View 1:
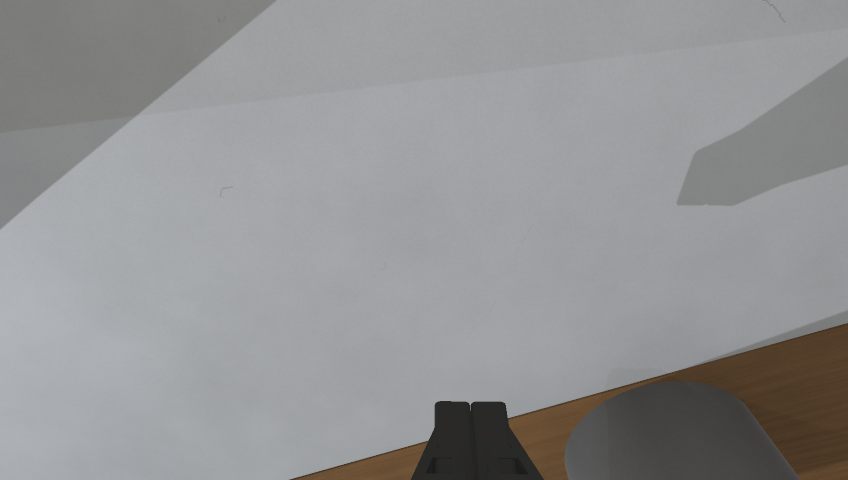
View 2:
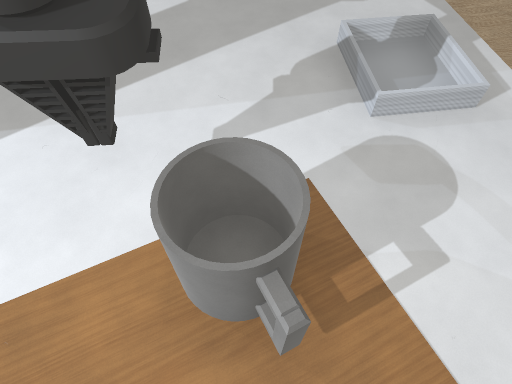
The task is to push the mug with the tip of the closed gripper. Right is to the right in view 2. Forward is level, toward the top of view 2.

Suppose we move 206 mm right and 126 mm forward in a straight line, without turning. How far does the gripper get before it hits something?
All the way
